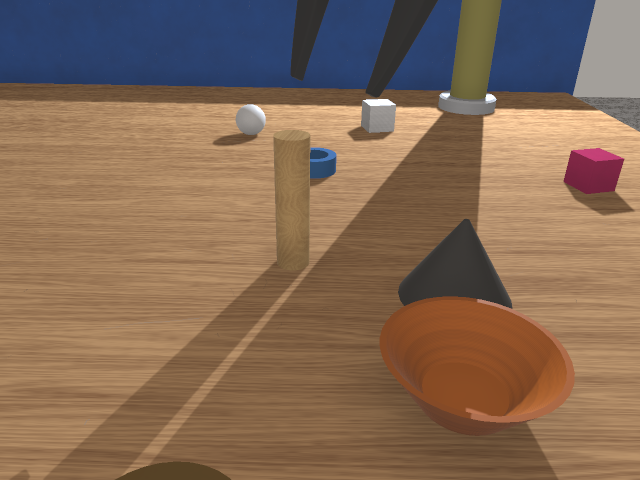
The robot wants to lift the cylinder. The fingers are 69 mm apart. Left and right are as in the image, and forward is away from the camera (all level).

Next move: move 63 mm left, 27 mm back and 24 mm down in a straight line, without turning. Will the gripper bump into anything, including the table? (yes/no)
no
